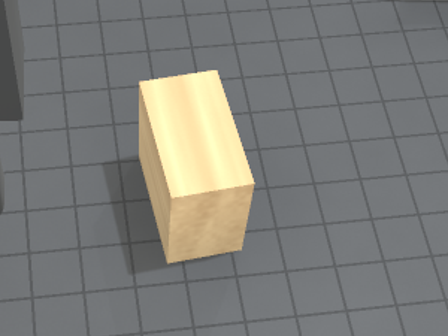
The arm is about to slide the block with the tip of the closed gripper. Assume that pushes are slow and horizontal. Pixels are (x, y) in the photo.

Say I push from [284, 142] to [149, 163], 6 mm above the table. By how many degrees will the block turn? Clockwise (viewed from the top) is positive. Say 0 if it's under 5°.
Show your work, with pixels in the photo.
In the photo, it goes mostly left.
The center of mass is at [191, 167]. Projected to the push's height, it's at [189, 191].
The push's line passes above the center of mass.
Pushing left, above the center of mass, turns it counterclockwise.
Answer: -61
